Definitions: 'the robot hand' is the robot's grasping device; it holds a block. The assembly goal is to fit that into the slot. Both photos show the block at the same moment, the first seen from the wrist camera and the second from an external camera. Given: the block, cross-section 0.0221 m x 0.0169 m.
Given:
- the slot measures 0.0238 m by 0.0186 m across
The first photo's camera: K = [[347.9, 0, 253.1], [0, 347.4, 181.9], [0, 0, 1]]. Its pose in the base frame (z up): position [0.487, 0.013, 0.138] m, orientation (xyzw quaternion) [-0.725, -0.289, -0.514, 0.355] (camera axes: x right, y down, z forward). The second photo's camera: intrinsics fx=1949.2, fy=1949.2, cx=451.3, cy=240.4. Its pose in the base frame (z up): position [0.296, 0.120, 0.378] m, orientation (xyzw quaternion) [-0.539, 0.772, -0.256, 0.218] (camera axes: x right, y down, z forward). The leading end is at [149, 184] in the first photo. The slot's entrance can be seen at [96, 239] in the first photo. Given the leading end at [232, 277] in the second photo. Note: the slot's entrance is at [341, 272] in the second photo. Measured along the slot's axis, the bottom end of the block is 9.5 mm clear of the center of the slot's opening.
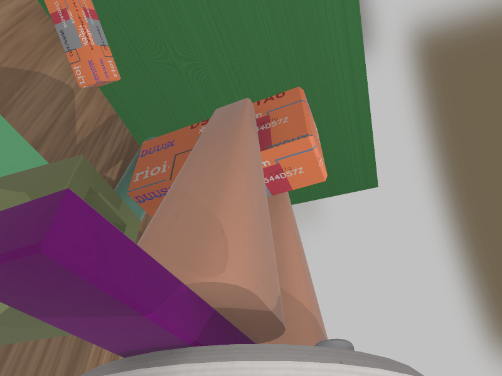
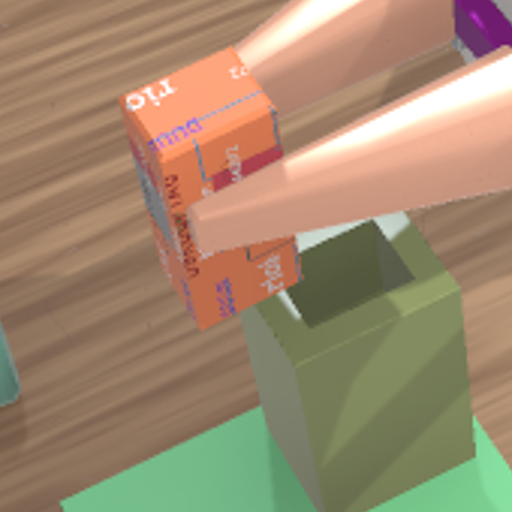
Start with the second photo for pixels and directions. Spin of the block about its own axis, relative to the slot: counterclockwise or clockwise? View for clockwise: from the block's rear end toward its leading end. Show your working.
Across its leading end, its midline runs from [186, 300] to [278, 254]
Matched to the slot, that would run from [185, 299] to [279, 256]
So it's rolled about 2° counterclockwise
=> counterclockwise
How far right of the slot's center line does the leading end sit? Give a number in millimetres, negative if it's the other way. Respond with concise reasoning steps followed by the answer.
Leading end at [232, 277], slot at [341, 272]
Gap along the axis ≈ 9.5 mm
Pushed straight in, it lands at [239, 306]
Its miss has a component of 106.8 px left
Scale that way ≈ 5.02 px/mm
Offset = 106.8 / 5.02 = 21.3 mm
=> -21.3
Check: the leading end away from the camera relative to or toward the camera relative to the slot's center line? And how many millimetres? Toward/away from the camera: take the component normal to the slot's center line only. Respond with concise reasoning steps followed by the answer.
The second photo: leading end at [232, 277], slot at [341, 272]
The first photo: leading end at [149, 184], slot at [96, 239]
Let g be the gap along the axis, d the offset away from the second photo's camera, and s the offset to the right in the second photo
s ≈ -21.3 mm
In the second photo it looks 2.6 mm out along the axis: 0.63 g + 0.78 d + 0.03 s = 2.6
In the first photo it looks -13.7 mm across the axis (down is positive): 0.86 d + 0.51 s = -13.7
Solving: g = 9.2 mm, d = -3.3 mm
=> toward, 3.3 mm
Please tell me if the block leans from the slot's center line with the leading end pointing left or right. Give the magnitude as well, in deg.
left, 1°
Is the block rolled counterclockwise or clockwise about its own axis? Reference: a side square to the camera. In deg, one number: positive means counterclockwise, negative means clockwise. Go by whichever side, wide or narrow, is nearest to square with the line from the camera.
18
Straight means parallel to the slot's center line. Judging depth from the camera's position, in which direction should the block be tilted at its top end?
Away from the camera's position
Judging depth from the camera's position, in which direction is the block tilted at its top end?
Toward the camera's position
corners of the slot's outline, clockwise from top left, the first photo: [90, 186], [126, 225], [103, 295], [56, 259]
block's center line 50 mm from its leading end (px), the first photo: [299, 136]
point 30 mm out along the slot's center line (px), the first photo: [196, 218]
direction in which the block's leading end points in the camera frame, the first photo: [-0.92, 0.27, 0.27]
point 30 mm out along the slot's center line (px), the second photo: [325, 174]
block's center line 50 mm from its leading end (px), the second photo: [199, 116]
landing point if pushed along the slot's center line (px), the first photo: [123, 190]
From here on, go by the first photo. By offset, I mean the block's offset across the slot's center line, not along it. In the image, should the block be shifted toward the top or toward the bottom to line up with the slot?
Toward the bottom
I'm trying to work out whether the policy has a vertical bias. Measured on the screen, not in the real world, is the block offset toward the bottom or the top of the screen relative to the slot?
Top
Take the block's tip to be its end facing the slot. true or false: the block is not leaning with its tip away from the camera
false
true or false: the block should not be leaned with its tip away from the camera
true
